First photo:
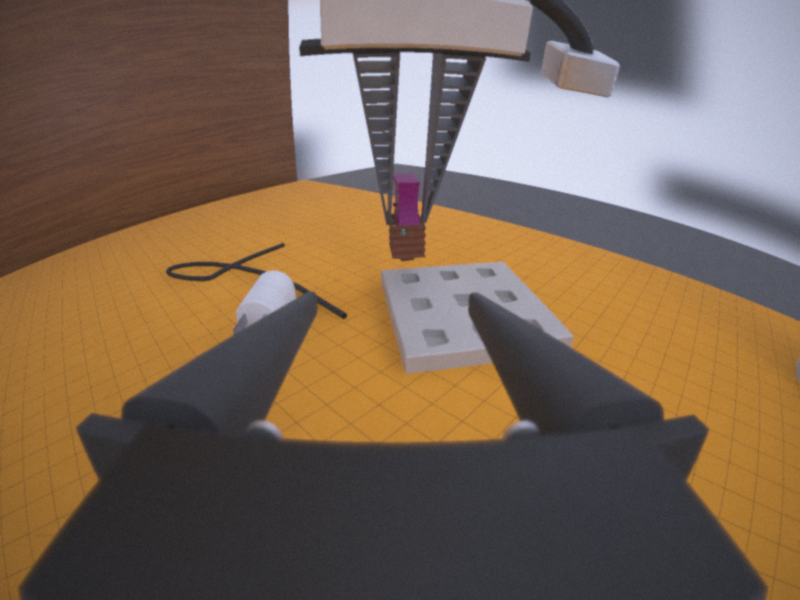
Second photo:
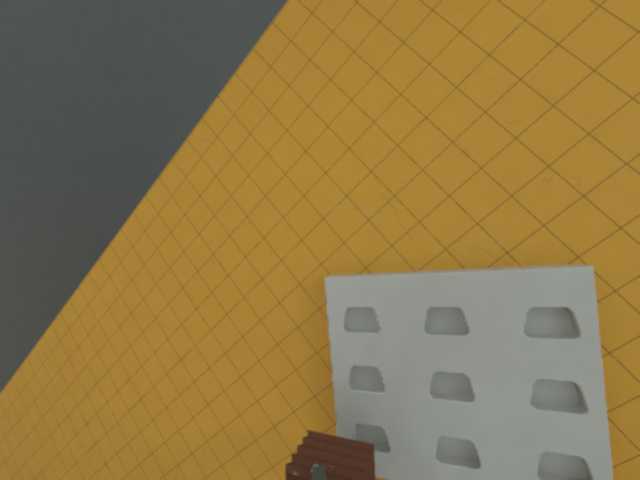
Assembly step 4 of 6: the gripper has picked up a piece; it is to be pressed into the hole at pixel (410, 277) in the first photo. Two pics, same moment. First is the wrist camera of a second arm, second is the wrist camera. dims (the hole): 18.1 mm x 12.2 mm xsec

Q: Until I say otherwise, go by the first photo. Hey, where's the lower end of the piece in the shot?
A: [406, 257]

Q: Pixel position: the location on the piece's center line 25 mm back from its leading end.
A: [406, 224]

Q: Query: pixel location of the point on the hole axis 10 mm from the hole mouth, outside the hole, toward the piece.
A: [410, 264]

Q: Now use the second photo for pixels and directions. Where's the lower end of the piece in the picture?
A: [343, 453]

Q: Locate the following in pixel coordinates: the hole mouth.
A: [370, 438]

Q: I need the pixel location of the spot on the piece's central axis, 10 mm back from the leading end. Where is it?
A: [337, 470]

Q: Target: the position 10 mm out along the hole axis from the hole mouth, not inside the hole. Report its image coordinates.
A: [366, 453]

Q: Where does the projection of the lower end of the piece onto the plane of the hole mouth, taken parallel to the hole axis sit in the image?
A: [350, 436]

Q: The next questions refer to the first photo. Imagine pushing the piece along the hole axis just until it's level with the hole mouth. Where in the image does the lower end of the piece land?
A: [406, 272]

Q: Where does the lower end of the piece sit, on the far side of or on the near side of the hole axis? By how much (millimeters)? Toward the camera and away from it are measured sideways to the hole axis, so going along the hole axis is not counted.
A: 9.9 mm to the far side

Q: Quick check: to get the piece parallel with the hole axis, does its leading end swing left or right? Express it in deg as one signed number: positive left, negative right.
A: 0

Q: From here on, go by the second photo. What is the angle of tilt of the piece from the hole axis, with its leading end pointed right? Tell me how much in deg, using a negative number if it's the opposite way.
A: 0
